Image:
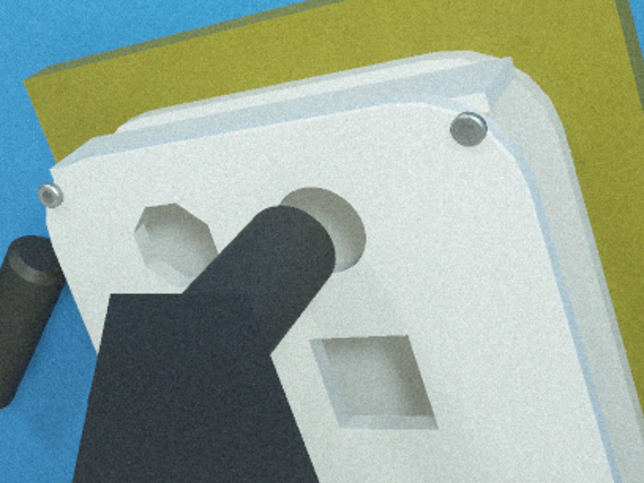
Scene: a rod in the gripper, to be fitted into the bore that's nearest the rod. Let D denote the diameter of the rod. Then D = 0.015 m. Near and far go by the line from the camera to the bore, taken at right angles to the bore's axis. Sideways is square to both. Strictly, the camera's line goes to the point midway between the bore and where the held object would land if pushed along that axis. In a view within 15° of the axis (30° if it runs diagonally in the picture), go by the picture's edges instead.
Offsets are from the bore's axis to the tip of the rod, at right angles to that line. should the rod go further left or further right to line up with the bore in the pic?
further right
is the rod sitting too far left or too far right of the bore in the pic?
too far left
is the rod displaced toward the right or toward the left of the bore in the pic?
toward the left
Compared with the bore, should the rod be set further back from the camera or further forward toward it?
Further forward
